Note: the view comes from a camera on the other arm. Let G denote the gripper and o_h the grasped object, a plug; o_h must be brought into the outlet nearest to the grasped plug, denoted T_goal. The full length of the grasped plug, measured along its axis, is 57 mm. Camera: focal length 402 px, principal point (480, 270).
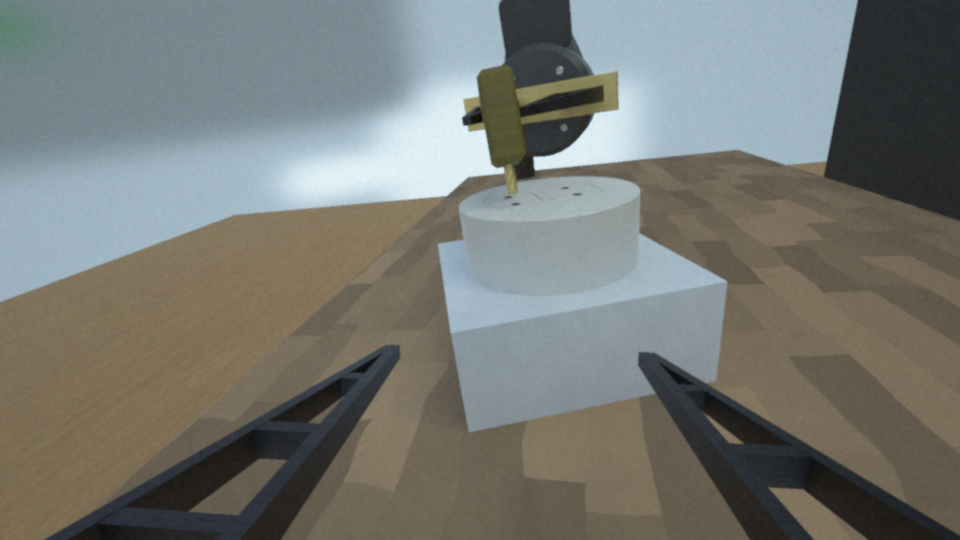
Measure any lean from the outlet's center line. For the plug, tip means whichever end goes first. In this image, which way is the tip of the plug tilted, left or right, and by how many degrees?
Right, 4 degrees
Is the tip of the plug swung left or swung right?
It's swung right.
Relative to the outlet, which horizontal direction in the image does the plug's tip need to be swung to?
Left
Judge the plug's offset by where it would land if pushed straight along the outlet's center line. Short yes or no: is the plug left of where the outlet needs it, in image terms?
No
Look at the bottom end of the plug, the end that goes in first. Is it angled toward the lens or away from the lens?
toward
